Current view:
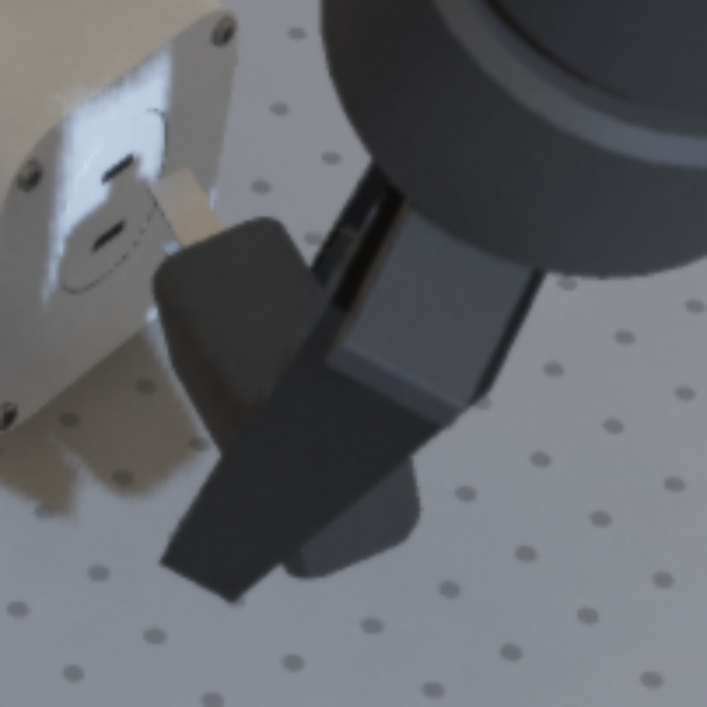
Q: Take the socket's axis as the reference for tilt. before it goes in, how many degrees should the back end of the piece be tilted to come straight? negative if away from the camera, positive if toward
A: -22°
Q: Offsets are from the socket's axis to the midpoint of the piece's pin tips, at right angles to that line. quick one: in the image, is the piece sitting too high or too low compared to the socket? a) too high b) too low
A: a
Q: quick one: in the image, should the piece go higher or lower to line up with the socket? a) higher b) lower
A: b
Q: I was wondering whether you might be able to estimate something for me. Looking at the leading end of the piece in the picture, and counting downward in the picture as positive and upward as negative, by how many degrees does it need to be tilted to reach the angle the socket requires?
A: +20°
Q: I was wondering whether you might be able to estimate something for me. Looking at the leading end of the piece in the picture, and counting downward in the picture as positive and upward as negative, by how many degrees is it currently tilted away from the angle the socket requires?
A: -20°
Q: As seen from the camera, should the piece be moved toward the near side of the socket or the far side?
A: far
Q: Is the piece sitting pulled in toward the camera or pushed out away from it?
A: Pulled in toward the camera, 5 mm.
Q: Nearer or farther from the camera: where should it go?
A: farther
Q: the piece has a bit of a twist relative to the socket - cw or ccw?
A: ccw
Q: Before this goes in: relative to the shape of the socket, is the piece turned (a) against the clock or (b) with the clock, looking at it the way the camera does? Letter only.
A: a
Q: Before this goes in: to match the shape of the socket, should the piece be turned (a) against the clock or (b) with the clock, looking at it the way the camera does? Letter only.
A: b
